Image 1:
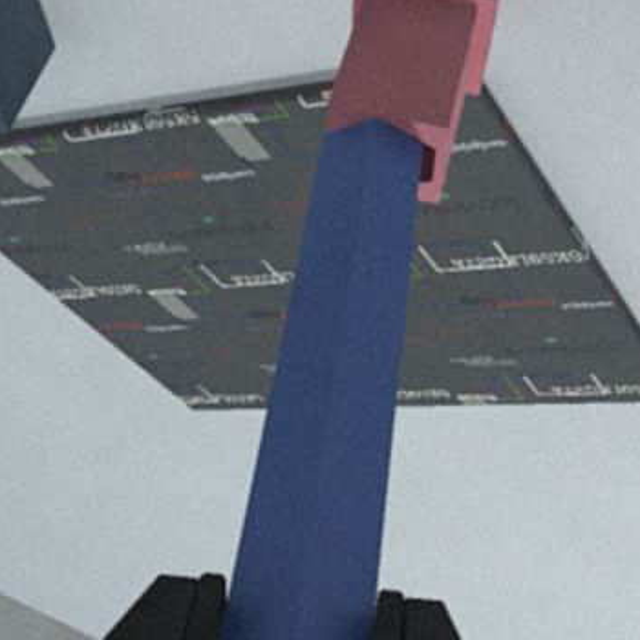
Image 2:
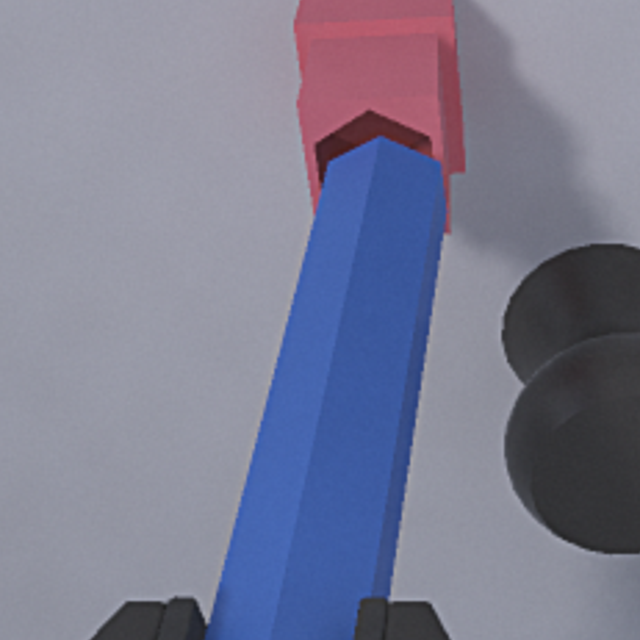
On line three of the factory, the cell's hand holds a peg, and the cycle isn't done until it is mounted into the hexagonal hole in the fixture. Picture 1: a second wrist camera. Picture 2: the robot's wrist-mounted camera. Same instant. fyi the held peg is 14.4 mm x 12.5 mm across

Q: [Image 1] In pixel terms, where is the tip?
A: (372,159)
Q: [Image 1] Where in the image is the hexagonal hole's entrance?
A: (385,155)
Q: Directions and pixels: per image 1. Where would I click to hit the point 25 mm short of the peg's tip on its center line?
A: (347,315)
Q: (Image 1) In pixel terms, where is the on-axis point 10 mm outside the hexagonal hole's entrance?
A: (366,221)
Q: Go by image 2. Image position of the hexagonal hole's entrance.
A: (376,170)
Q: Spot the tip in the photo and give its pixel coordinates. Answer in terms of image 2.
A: (388,187)
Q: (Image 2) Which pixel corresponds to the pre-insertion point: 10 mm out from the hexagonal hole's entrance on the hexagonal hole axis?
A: (372,210)
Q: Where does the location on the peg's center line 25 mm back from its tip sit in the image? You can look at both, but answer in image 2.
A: (356,347)
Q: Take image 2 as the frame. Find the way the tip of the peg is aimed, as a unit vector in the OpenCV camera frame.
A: [0.00, -0.70, 0.71]
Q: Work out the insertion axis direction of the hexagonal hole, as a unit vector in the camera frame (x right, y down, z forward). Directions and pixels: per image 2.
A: [-0.12, -0.51, 0.85]
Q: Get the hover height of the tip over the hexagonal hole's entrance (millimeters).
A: 2
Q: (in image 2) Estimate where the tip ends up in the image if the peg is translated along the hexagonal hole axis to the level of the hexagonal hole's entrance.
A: (389,180)
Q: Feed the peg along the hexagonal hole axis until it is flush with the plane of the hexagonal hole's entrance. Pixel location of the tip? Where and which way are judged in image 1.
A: (375,148)
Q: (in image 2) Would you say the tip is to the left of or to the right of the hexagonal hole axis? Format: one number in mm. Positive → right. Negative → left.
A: 2
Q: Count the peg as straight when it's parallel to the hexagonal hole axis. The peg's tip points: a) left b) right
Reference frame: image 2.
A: b
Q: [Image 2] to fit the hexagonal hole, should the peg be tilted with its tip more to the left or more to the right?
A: left
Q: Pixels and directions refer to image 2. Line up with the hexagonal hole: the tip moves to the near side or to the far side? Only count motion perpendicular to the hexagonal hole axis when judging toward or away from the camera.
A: Near side
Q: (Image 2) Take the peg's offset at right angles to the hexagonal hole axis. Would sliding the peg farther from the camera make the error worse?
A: Yes
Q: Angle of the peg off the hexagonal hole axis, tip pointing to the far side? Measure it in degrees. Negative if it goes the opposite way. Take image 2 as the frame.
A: -14
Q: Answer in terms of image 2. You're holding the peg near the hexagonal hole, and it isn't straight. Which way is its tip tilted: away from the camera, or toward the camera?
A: toward
